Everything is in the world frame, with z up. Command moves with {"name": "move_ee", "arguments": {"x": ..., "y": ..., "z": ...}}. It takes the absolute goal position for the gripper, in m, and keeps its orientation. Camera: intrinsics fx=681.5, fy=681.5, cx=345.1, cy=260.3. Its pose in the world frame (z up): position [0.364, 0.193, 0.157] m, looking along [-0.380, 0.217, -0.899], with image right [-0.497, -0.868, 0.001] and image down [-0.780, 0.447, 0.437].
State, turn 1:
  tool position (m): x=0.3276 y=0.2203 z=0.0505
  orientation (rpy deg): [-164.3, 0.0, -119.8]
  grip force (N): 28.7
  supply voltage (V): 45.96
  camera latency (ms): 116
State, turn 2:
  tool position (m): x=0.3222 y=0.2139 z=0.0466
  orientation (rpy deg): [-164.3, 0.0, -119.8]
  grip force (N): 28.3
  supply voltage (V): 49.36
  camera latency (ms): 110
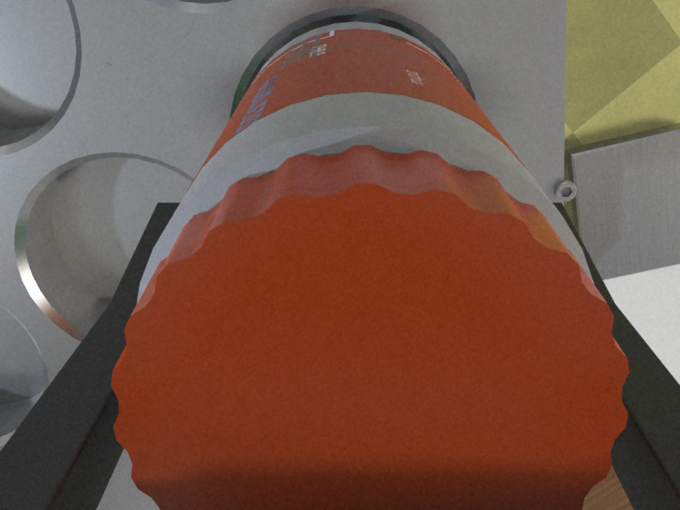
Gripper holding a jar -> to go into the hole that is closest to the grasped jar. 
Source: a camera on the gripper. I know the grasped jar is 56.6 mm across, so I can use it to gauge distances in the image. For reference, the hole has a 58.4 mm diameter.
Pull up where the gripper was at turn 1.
x=0.3276 y=0.2203 z=0.0505
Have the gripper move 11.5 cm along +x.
{"name": "move_ee", "arguments": {"x": 0.4372, "y": 0.2139, "z": 0.0466}}
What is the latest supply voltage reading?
49.36 V
